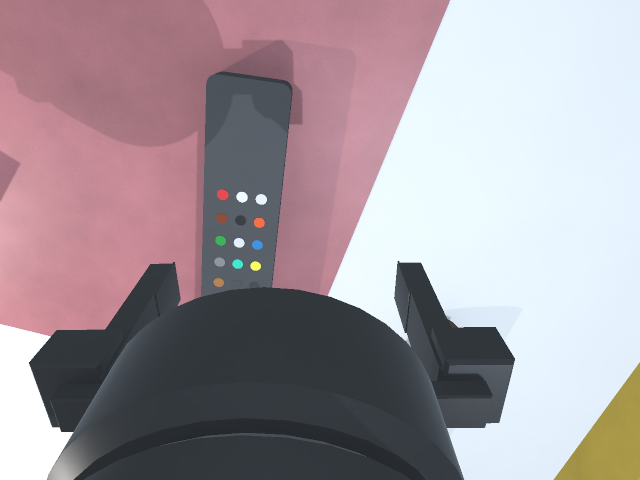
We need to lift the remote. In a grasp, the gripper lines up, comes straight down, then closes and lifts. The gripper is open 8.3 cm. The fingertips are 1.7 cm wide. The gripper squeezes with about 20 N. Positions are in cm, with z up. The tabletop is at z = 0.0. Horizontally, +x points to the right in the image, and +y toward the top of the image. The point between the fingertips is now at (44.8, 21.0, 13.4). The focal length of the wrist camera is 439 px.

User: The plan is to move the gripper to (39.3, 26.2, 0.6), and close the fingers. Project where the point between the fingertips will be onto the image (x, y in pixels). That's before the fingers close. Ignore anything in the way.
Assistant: (203, 94)

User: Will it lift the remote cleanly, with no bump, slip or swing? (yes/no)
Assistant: no

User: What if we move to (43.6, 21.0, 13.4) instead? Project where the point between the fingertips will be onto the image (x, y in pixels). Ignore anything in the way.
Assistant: (255, 280)

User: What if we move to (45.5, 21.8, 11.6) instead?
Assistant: (306, 240)
